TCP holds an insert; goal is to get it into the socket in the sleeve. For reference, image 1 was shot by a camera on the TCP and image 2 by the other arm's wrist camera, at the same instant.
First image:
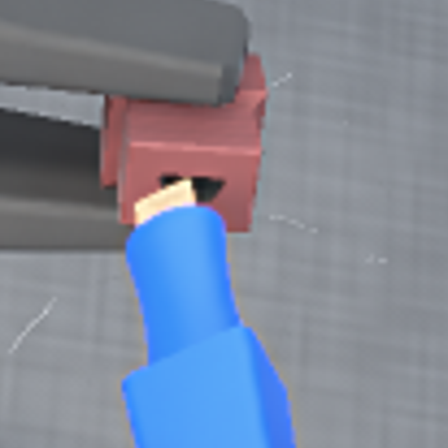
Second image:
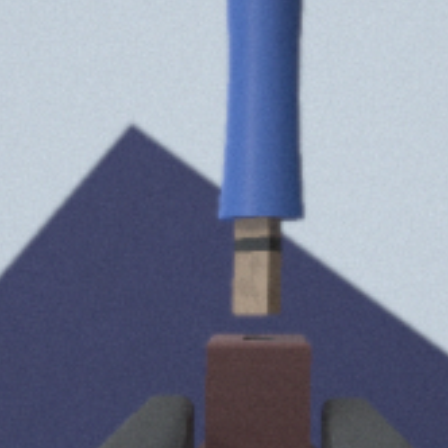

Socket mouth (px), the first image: (190, 189)
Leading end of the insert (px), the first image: (166, 199)
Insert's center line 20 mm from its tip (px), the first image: (185, 296)
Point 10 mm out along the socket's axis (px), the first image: (197, 234)
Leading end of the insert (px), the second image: (259, 314)
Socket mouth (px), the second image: (258, 338)
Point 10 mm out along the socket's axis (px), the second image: (259, 236)
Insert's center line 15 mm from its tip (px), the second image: (262, 160)
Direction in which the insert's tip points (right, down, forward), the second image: [-0.02, 0.99, -0.11]
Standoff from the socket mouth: 2 mm
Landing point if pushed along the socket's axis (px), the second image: (259, 339)
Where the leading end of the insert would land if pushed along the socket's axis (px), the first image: (165, 188)

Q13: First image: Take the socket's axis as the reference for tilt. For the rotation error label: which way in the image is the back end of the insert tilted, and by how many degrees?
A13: Right, 2.0°

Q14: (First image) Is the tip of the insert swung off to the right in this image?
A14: No.

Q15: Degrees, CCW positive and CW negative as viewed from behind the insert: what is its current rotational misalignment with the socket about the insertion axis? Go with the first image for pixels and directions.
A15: 32.2°

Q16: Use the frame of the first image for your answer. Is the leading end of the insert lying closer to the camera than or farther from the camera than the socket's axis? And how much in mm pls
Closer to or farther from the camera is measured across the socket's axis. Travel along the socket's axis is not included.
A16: 1 mm closer

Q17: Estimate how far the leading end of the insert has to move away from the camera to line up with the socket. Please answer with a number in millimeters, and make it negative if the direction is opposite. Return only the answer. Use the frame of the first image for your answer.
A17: 1
